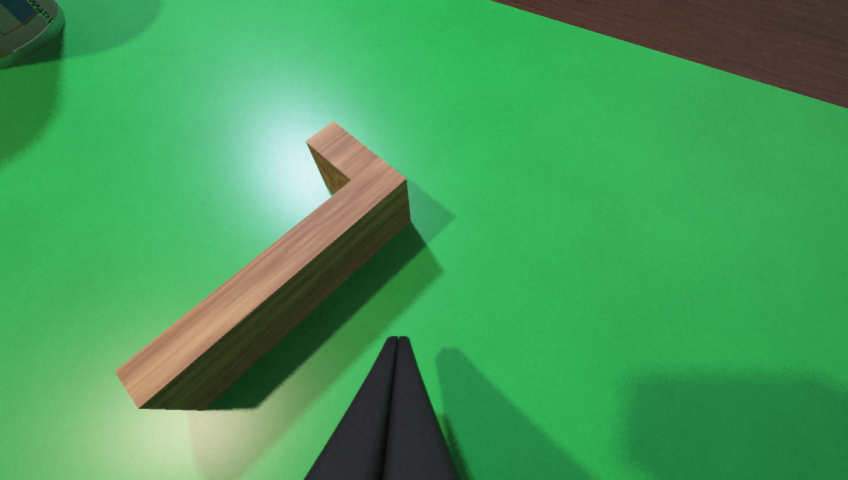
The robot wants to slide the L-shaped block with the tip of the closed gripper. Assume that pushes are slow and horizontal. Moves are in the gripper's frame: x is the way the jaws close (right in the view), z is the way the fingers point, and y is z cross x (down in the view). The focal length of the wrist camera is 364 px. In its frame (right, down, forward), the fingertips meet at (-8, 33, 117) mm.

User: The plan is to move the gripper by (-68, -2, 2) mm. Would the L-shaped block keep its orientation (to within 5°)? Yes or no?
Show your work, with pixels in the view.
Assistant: The push goes from (398, 341) to (191, 337).
In the view, it goes mostly left.
The center of mass is at (306, 255). Projected to the push's height, it's at (299, 245).
The push's line passes below the center of mass.
Pushing left, below the center of mass, turns it clockwise.
Answer: No

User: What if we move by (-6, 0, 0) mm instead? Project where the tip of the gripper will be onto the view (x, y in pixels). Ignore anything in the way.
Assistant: (378, 342)

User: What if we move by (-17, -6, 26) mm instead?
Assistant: (356, 284)
